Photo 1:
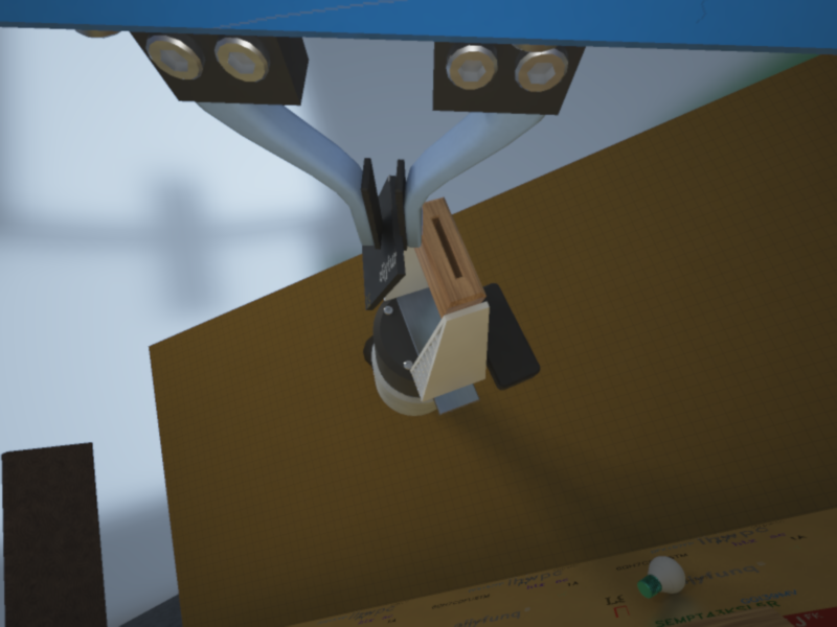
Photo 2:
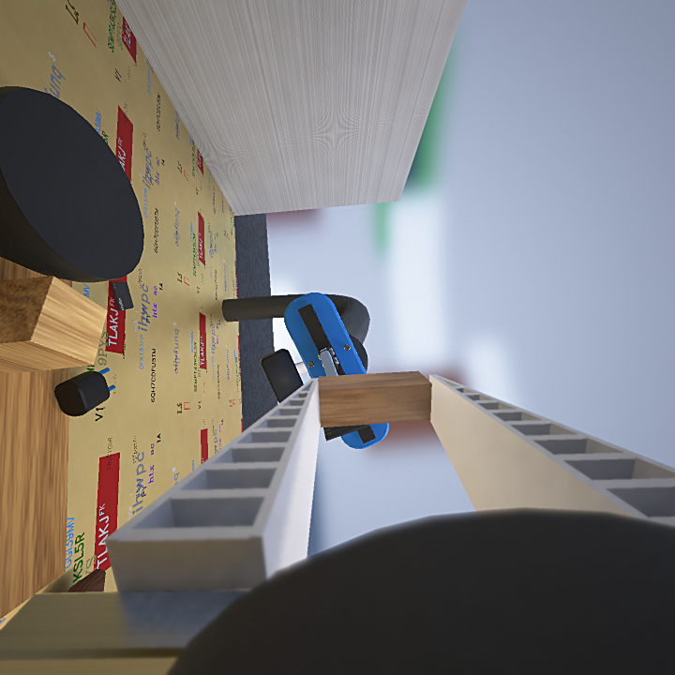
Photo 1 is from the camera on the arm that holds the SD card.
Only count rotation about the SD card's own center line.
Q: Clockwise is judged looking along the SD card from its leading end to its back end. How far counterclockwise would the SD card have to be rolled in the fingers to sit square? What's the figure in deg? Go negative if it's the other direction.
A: +9
